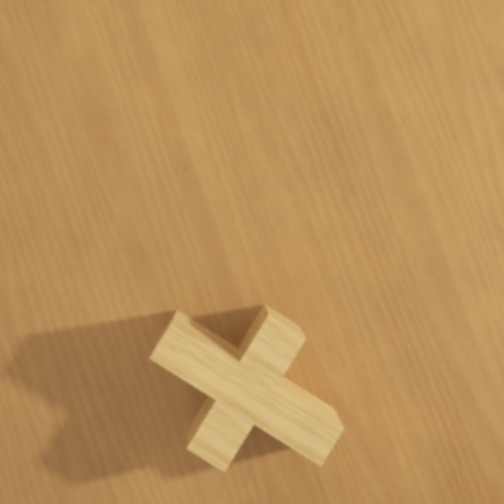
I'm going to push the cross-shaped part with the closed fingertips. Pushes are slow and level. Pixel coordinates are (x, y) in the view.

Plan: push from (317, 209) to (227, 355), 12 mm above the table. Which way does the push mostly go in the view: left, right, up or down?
down

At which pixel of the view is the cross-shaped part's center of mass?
(245, 384)

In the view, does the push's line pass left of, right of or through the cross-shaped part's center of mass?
Left of it

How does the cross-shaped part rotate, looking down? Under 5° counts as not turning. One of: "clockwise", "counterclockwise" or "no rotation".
counterclockwise
